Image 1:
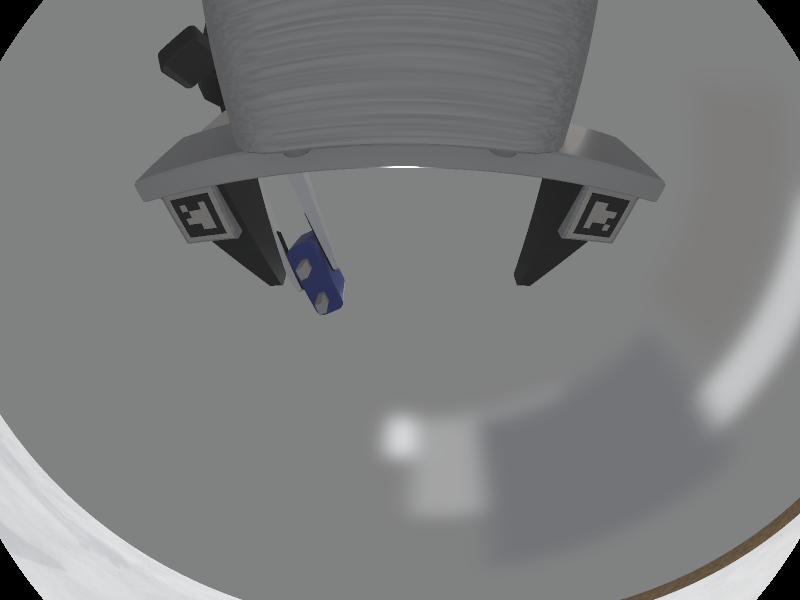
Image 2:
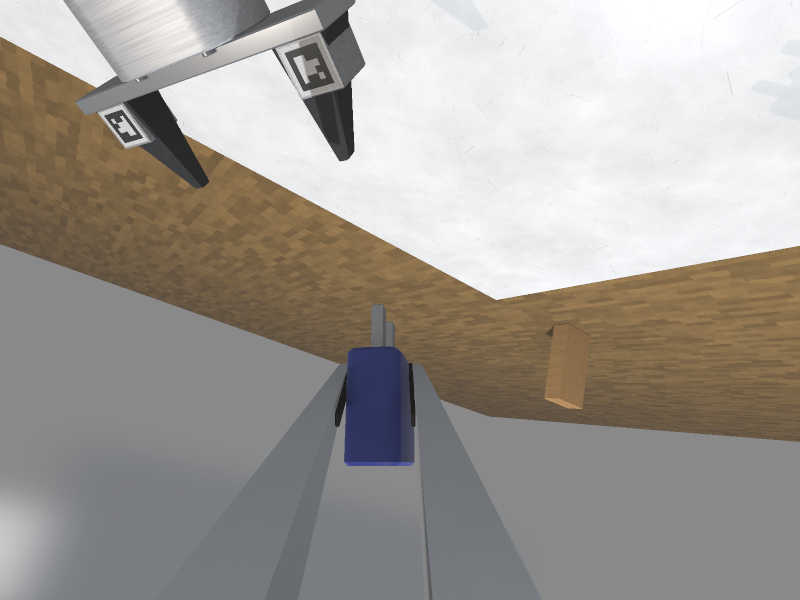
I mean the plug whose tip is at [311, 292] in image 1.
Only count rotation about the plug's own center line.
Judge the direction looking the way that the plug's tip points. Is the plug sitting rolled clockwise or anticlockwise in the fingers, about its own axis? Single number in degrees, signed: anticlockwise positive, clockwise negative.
8

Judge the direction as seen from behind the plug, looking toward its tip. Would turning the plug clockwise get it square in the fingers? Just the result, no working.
yes

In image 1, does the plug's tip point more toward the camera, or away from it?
toward
